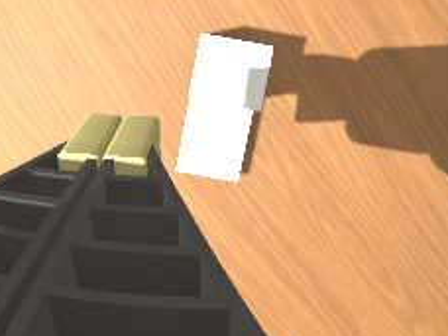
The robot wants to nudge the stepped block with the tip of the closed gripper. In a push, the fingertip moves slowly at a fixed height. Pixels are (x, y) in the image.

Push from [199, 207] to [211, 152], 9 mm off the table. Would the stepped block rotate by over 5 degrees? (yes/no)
no
